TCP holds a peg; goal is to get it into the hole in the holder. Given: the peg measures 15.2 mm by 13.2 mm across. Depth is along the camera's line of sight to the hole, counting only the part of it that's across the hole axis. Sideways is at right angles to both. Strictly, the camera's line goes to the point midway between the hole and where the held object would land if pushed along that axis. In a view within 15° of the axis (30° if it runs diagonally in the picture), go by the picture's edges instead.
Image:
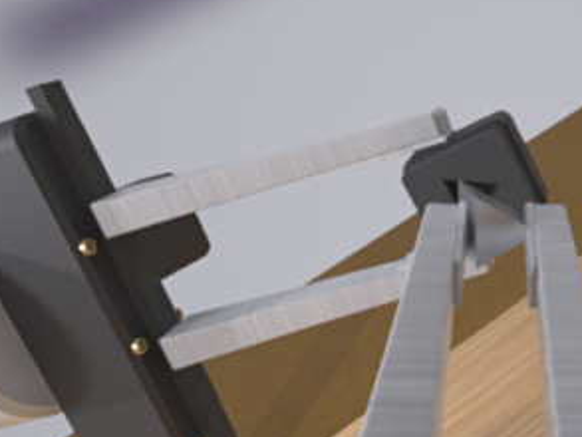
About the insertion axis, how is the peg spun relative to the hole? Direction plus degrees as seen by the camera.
CW 27.3°
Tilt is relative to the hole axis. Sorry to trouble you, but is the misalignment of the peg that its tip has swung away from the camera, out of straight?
Yes
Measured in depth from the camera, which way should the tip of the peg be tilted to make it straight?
Toward the camera
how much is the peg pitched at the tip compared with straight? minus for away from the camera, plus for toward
-12.3°
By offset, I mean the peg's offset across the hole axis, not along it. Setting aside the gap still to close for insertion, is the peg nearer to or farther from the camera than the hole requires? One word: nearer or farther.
nearer
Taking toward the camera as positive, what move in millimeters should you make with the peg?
-2.4 mm
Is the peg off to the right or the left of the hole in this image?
The right
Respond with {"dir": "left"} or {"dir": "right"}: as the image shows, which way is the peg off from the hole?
{"dir": "right"}
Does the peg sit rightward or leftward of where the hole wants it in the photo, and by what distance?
Rightward, 2.2 mm
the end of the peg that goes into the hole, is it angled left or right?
left
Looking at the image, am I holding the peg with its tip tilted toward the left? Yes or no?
Yes
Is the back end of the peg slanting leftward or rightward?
It slants rightward.
